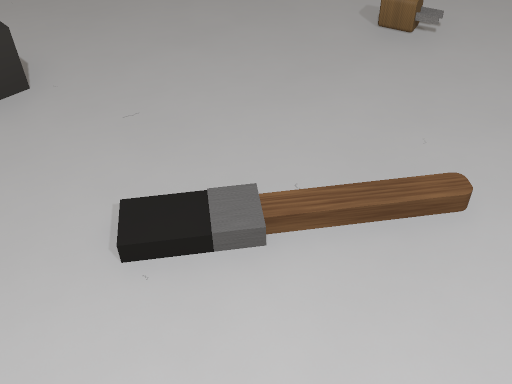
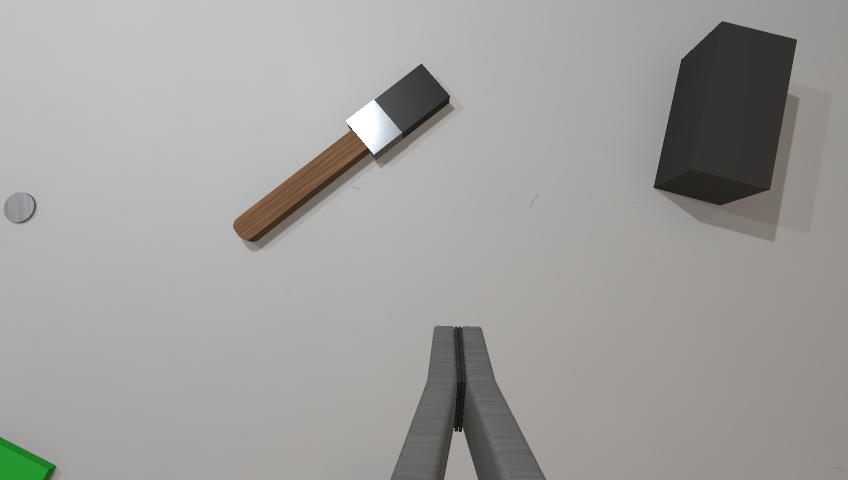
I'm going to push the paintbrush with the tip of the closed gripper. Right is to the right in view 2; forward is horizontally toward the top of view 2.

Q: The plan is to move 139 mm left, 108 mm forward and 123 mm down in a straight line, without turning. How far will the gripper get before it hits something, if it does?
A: All the way
